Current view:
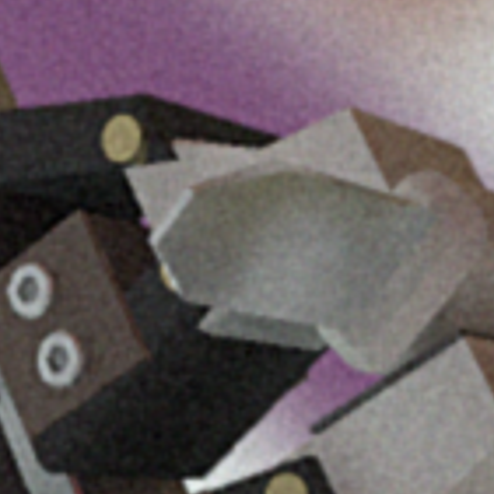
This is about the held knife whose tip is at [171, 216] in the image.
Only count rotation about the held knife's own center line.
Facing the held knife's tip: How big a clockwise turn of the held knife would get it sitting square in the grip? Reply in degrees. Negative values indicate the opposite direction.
18
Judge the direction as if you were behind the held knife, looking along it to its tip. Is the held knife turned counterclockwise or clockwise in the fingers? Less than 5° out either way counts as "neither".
Clockwise
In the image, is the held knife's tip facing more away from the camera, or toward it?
Toward
